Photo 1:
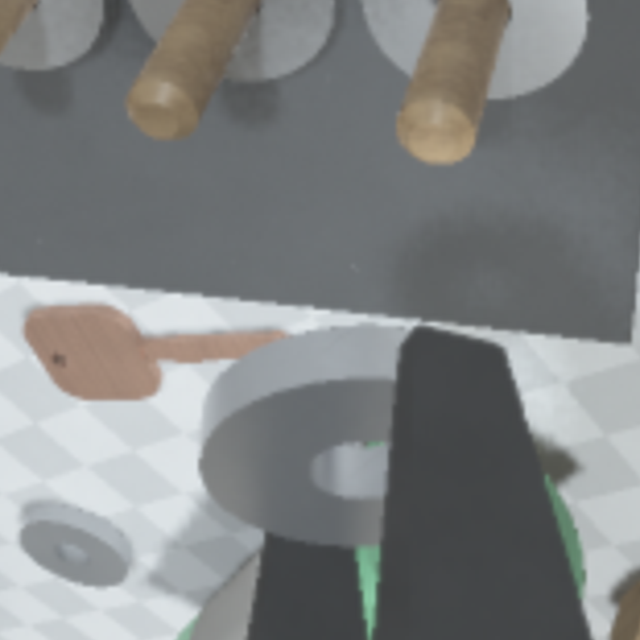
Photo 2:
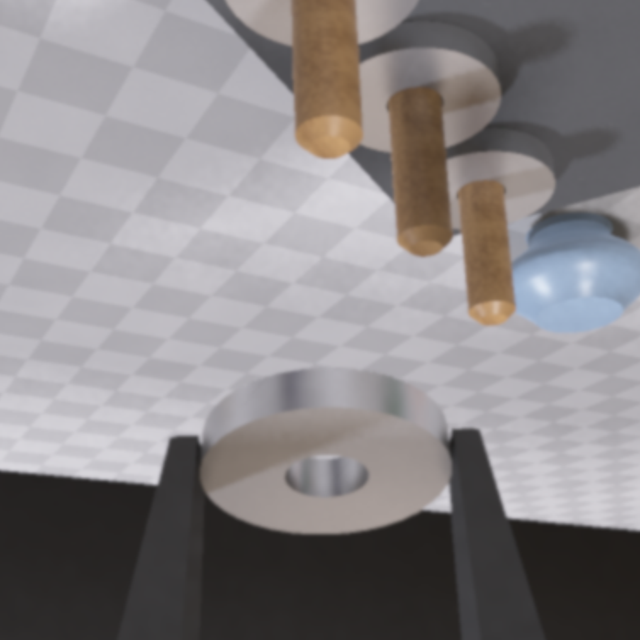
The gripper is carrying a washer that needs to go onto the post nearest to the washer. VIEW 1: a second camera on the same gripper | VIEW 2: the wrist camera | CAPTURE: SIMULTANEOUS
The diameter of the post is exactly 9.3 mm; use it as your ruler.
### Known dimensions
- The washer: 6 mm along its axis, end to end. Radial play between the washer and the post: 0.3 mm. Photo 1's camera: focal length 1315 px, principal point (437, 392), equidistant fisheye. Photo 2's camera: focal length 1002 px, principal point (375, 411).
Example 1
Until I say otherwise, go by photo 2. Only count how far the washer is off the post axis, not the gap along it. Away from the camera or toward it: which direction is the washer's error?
Toward the camera.
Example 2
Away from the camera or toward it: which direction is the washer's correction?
Away from the camera.
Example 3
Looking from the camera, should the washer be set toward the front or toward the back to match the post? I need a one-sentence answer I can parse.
It should be set toward the back.
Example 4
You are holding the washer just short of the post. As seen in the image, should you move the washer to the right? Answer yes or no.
Yes
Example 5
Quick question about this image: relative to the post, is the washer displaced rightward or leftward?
It's displaced leftward.
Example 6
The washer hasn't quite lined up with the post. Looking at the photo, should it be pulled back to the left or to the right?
It should be pulled back to the right.
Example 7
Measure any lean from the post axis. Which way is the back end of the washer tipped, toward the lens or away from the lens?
Toward the lens
